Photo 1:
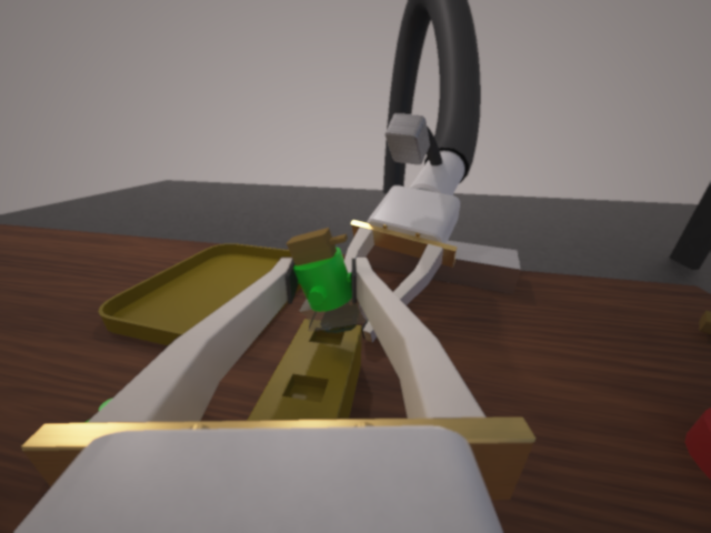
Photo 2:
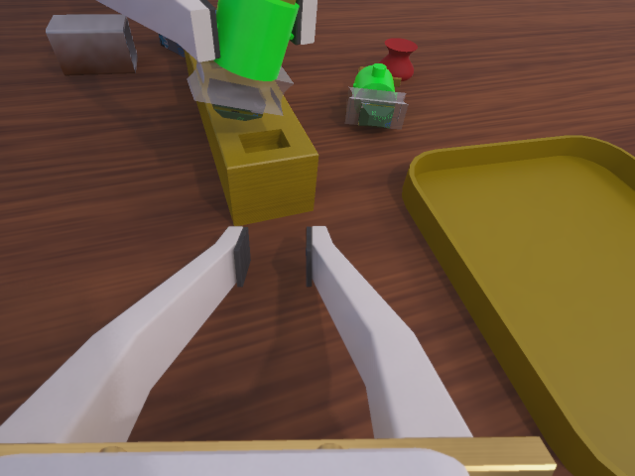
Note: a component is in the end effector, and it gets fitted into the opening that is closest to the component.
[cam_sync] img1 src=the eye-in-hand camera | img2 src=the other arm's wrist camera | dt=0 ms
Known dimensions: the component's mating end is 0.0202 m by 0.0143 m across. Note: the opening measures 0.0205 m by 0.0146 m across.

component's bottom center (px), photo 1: x=344, y=328
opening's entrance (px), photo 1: x=327, y=336
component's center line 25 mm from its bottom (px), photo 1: x=330, y=293
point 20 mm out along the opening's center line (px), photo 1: x=326, y=310
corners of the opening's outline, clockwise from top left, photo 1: x=315, y=327, x=345, y=330, x=340, y=345, x=308, y=341
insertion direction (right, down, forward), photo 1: [-0.01, 0.90, 0.44]
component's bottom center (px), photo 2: x=232, y=115
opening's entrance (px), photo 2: x=264, y=140
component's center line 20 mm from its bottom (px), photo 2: x=243, y=69
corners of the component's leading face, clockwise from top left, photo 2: x=219, y=109, x=241, y=112, x=245, y=121, x=222, y=117
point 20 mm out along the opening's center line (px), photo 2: x=262, y=99
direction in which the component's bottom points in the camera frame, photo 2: [-0.36, 0.70, 0.62]
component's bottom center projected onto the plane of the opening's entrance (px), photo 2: x=234, y=138
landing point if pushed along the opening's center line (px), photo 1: x=344, y=343

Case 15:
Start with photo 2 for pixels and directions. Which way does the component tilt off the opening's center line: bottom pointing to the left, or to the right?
left

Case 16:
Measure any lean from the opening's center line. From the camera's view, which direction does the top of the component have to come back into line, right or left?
Left

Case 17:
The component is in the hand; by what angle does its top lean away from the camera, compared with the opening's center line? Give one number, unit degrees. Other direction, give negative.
4

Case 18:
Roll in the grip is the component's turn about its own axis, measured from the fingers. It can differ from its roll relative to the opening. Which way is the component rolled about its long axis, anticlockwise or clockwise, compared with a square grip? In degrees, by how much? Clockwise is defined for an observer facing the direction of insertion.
11° clockwise

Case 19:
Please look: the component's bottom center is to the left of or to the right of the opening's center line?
left

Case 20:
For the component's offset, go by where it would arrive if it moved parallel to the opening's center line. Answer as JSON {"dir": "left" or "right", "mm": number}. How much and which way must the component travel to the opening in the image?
{"dir": "right", "mm": 13.0}
